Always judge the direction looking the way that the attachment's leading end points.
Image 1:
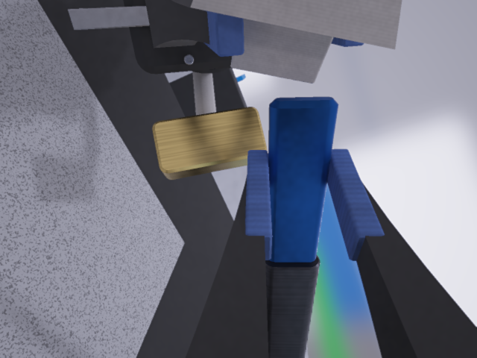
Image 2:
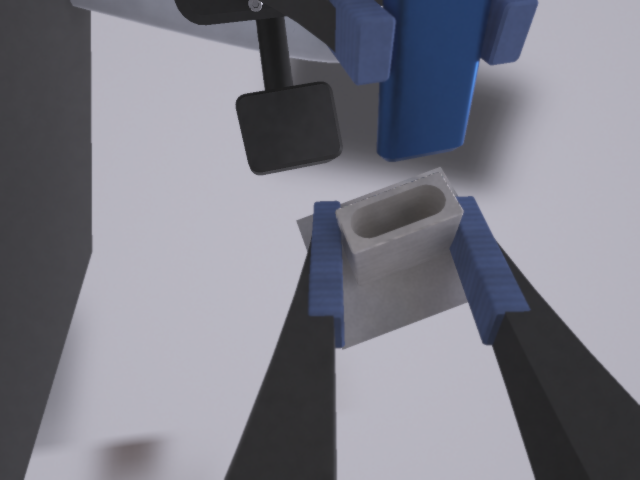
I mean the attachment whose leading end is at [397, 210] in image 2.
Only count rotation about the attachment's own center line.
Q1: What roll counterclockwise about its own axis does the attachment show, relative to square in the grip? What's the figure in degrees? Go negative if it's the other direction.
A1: -18.4
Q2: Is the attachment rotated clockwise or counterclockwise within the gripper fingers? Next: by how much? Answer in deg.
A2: Clockwise, 18.4°
